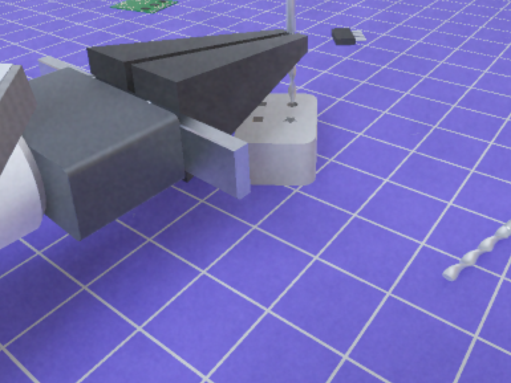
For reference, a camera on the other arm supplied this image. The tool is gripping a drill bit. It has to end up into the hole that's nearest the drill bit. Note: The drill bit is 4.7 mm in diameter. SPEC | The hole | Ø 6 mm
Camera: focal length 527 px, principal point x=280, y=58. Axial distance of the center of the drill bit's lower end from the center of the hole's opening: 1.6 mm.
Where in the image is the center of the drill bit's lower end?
x=292, y=101

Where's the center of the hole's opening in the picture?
x=292, y=104

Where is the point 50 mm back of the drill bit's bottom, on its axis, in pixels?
x=290, y=12

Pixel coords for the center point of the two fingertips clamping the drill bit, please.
x=296, y=39

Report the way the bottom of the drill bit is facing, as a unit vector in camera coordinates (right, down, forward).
[0.02, 0.92, 0.38]

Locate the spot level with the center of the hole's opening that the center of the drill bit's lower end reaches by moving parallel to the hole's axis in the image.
x=292, y=104

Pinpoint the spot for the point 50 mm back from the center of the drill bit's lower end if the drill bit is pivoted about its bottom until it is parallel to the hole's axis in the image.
x=290, y=12
